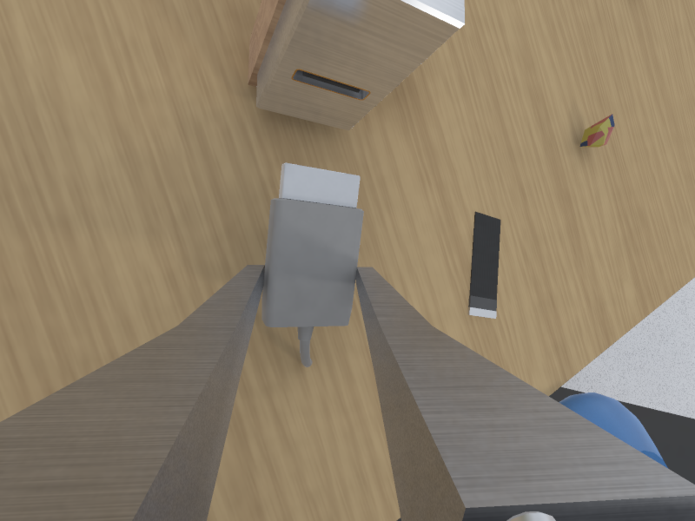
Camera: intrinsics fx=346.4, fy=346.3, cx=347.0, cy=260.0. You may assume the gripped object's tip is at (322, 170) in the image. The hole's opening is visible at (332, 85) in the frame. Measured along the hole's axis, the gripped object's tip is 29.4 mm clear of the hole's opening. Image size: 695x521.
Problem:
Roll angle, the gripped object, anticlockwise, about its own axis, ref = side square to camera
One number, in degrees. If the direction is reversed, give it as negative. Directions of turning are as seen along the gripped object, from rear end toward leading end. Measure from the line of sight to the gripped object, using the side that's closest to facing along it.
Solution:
-19
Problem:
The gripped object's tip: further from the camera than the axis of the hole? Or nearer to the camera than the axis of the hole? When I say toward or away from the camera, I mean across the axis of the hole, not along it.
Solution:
Nearer
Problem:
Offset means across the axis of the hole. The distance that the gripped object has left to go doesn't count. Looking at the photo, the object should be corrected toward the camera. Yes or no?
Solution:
No
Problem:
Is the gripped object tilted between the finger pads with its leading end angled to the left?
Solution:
No
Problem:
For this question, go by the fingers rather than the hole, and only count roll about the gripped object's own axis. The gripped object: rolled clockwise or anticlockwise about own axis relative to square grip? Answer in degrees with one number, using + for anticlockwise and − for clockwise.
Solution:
-18
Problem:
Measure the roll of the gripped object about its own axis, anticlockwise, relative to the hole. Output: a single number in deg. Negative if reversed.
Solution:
+2
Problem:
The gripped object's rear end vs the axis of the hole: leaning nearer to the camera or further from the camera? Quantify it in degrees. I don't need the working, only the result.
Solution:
13 degrees further
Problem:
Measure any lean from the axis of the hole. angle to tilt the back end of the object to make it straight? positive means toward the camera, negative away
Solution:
+13°
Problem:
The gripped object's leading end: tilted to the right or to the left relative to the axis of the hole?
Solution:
Right
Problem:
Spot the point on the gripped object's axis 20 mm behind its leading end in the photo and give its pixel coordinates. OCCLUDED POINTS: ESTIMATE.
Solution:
(315, 233)
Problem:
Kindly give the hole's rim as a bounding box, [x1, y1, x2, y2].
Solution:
[292, 69, 370, 99]
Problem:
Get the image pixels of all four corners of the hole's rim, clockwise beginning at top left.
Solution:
(297, 69), (370, 92), (362, 99), (292, 78)
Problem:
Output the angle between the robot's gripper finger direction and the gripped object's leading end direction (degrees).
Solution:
76
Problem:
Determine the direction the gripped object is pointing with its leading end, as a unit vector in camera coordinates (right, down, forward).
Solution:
[0.12, -0.99, -0.12]
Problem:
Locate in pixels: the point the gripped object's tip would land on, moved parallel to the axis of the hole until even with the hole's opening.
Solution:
(324, 82)
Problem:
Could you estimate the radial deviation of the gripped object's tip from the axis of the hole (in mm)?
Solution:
3.1
